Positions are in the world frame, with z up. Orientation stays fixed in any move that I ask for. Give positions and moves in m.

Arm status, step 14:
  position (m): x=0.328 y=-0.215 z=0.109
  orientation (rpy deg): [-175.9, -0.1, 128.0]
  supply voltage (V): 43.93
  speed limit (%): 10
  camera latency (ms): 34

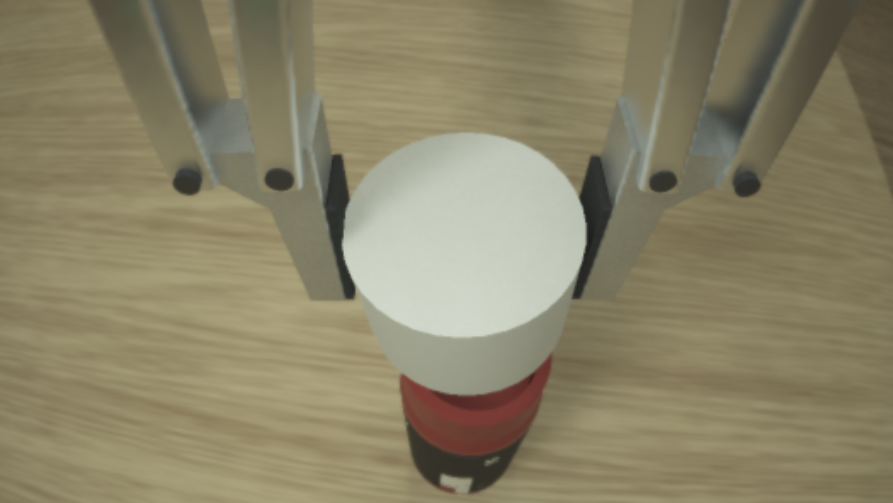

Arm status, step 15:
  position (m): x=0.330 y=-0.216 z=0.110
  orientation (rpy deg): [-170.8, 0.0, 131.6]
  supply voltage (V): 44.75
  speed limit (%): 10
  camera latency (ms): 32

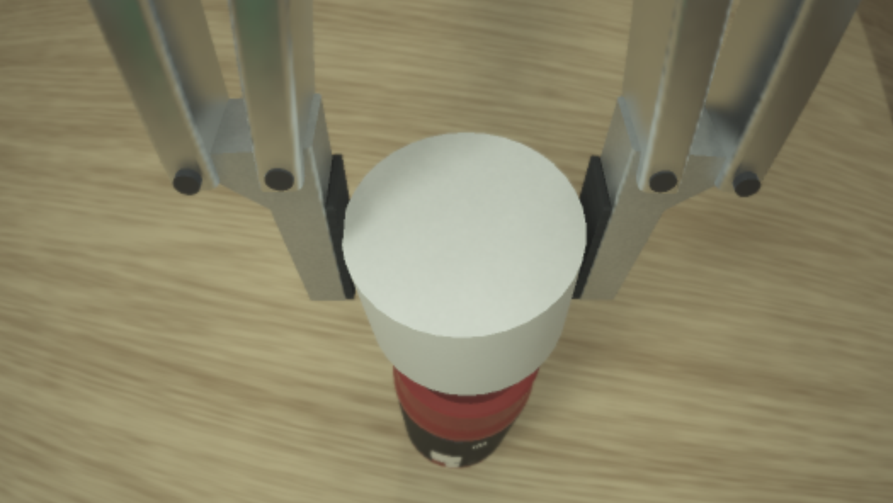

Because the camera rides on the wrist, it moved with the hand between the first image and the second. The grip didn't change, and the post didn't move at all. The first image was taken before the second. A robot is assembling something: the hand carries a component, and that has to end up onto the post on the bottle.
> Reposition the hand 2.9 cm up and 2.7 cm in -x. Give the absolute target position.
x=0.303 y=-0.216 z=0.139

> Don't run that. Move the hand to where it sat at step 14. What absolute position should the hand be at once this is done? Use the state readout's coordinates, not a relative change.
x=0.328 y=-0.215 z=0.109
